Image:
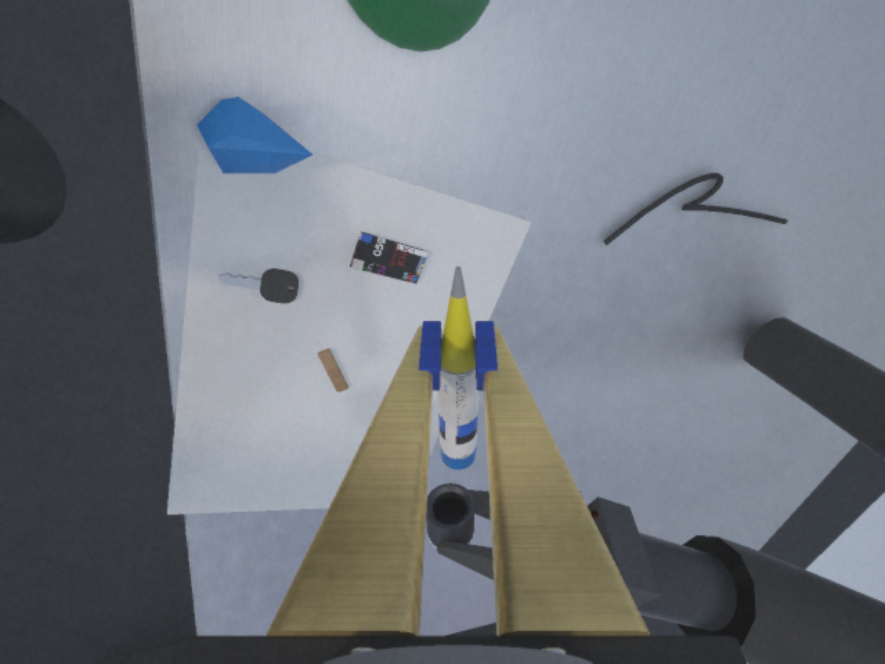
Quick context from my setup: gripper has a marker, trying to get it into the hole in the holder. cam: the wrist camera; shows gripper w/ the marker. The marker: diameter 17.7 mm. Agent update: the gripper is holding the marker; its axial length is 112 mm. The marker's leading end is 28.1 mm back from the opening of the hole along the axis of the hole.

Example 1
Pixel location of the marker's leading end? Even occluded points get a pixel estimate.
[458, 454]
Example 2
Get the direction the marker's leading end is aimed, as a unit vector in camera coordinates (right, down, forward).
[0.00, 0.72, 0.69]
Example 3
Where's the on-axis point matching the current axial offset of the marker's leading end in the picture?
[448, 471]
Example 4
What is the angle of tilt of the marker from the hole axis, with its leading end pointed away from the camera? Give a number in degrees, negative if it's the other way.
+7
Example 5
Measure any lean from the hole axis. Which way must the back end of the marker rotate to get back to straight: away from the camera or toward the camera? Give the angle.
Away from the camera, 7°
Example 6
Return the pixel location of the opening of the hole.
[449, 504]
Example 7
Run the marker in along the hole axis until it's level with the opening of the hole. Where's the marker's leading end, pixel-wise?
[458, 487]
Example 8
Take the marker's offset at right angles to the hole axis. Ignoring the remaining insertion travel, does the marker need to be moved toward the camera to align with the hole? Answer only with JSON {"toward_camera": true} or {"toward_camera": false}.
{"toward_camera": true}
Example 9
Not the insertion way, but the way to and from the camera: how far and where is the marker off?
10.0 mm too far from the camera
